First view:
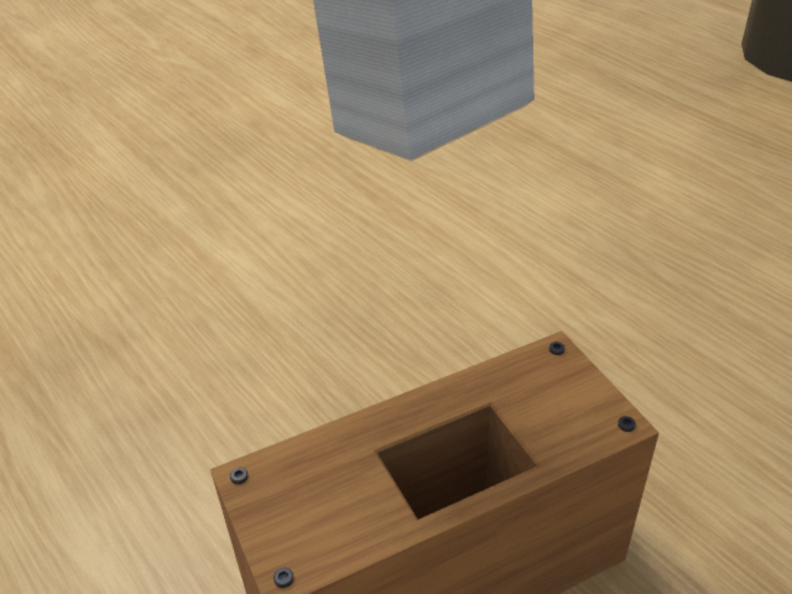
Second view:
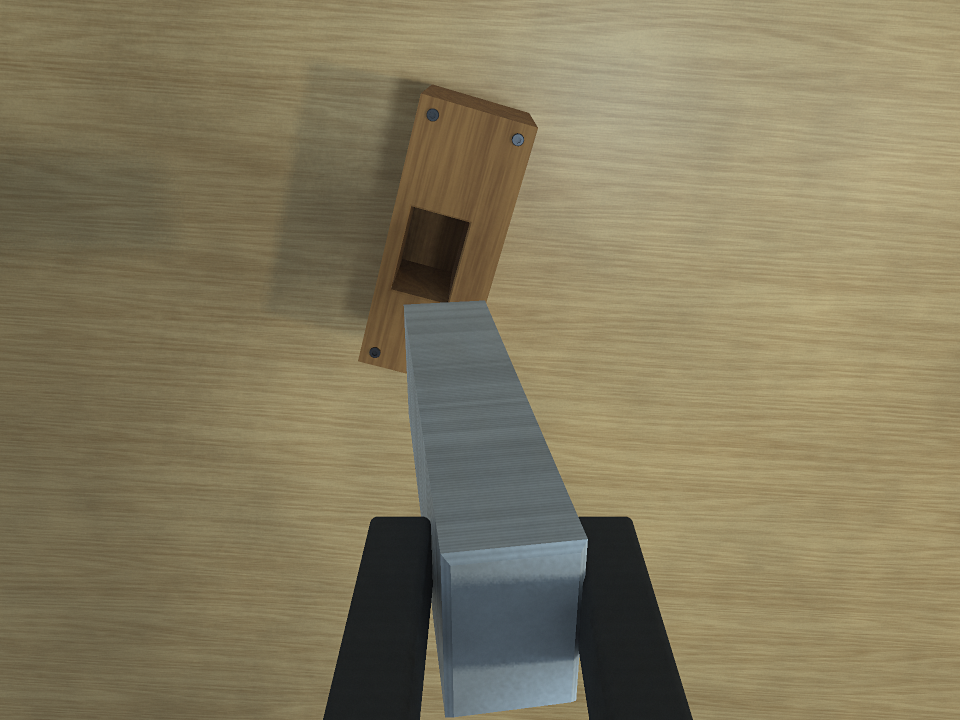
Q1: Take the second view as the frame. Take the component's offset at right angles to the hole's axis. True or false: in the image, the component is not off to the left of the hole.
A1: True

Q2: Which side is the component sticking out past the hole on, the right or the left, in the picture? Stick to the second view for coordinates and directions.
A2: right

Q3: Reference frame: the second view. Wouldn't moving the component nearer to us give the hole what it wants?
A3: Yes

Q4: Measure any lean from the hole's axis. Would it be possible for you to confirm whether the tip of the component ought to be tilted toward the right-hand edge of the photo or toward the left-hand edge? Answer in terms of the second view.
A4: It ought to be tilted toward the right-hand edge.

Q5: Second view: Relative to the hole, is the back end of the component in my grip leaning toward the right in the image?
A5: Yes

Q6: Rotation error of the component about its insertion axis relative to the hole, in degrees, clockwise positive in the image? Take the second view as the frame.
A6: -16
